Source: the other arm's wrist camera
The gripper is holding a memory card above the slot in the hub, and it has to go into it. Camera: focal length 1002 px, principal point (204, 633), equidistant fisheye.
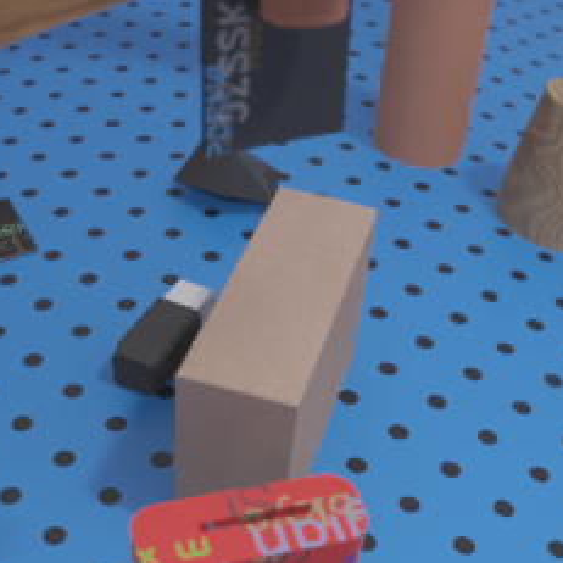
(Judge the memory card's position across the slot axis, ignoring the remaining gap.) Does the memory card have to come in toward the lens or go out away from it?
in
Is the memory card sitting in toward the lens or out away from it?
out
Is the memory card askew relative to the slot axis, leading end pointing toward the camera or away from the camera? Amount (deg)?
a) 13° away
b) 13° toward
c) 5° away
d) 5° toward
d
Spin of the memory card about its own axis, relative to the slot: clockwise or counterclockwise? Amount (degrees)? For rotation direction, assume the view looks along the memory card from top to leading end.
Counterclockwise, 12°
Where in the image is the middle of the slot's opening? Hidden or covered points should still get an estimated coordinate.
(256, 517)
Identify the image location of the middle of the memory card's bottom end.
(274, 142)
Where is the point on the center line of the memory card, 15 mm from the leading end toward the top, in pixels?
(277, 53)
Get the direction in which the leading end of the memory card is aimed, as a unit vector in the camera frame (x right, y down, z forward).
[0.00, 0.61, 0.79]
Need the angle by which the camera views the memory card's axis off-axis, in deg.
66°
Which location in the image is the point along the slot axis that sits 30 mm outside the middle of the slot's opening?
(266, 417)
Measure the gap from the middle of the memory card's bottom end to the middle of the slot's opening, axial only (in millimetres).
85 mm
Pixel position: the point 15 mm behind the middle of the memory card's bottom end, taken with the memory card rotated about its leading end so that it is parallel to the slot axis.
(280, 57)
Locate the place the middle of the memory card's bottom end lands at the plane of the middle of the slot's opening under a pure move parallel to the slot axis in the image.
(244, 490)
